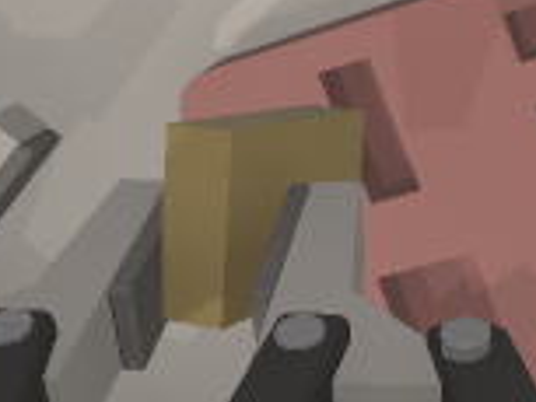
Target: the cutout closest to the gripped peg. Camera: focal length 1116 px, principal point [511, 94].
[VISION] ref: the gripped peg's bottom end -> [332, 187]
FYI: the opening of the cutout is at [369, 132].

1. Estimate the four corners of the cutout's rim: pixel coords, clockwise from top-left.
[317, 73], [368, 57], [421, 190], [371, 204]
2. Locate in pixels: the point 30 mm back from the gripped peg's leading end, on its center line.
[201, 224]
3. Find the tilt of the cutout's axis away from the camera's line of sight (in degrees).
25.0°
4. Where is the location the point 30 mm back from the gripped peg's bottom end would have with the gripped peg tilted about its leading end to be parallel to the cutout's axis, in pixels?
[248, 289]
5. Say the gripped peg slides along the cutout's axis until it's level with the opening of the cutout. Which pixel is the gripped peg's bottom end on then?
[372, 138]
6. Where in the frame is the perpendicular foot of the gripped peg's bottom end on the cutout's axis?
[329, 180]
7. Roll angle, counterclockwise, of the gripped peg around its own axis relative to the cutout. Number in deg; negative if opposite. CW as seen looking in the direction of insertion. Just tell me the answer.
-21.0
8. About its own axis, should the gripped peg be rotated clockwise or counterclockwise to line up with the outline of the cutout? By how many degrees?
counterclockwise, 21.0°
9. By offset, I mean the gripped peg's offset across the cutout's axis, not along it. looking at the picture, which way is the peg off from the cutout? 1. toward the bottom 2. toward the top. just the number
1
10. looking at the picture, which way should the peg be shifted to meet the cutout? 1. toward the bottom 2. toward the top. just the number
2
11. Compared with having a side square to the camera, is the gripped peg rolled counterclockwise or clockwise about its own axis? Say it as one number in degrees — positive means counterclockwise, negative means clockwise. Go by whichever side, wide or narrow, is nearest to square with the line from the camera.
-21.2
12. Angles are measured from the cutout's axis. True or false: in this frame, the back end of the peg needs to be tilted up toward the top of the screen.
False
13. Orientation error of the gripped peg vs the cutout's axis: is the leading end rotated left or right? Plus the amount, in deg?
right, 10.3°
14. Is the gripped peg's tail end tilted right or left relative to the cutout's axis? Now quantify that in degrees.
left, 10.3°
